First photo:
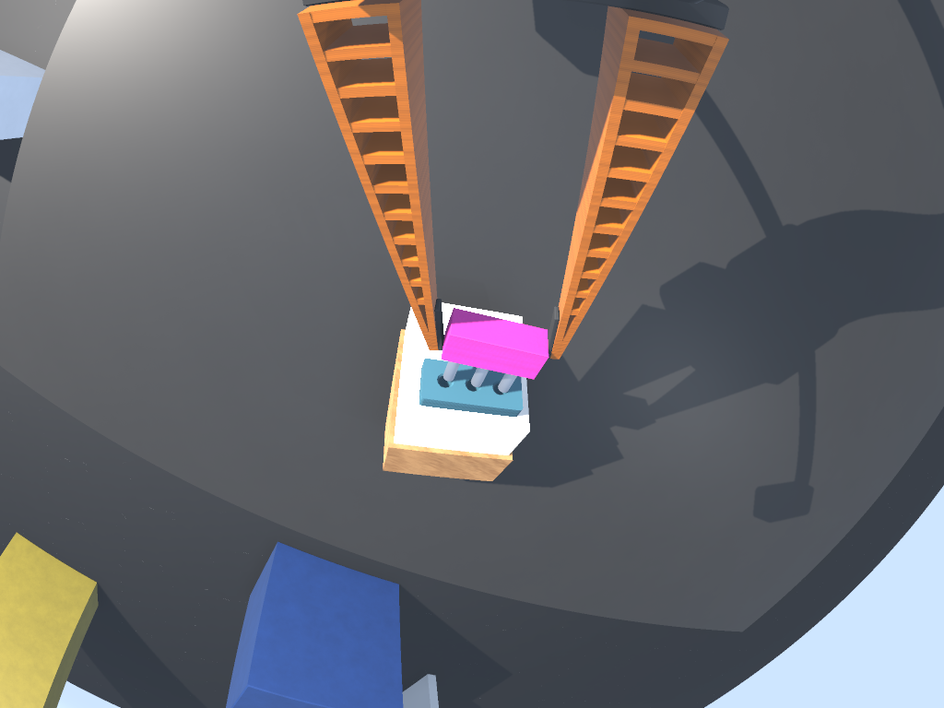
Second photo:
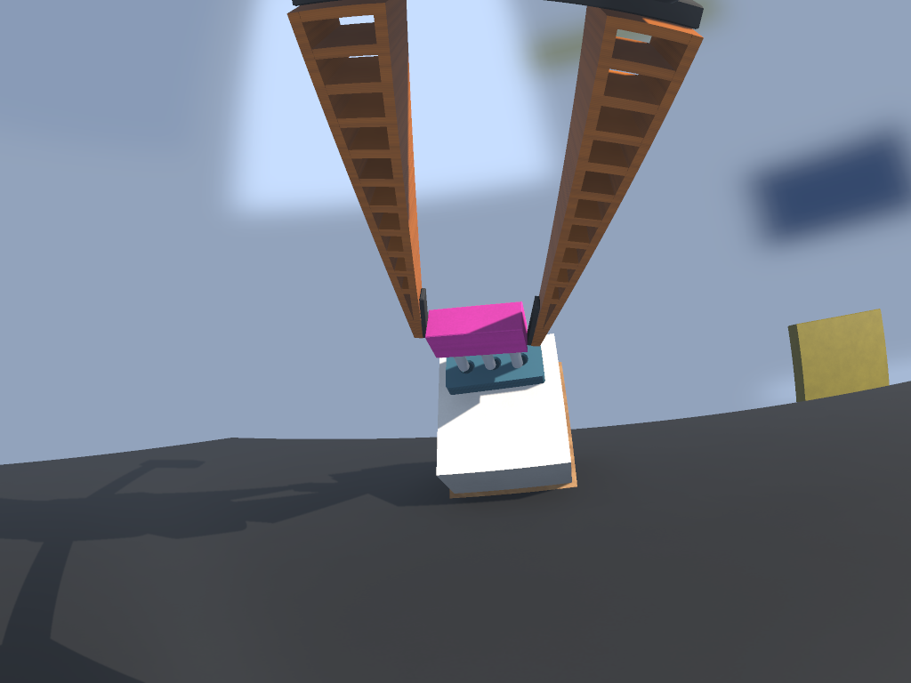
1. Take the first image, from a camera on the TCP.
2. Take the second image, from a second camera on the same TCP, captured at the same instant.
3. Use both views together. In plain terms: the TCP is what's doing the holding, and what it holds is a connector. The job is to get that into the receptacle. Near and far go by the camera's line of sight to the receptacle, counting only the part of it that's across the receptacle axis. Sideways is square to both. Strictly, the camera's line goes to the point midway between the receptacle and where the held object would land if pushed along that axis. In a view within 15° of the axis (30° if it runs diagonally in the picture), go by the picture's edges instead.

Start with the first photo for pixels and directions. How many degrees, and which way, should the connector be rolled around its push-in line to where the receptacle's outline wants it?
5° counterclockwise.

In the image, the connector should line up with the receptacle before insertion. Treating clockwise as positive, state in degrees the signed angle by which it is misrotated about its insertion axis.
+5°

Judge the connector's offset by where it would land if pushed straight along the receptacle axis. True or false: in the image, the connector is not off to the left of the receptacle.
True

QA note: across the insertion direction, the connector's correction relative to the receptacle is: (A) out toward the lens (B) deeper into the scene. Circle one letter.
A

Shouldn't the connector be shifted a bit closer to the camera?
Yes

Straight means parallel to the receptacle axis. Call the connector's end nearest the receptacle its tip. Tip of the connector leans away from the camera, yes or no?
No

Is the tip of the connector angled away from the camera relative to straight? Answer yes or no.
no
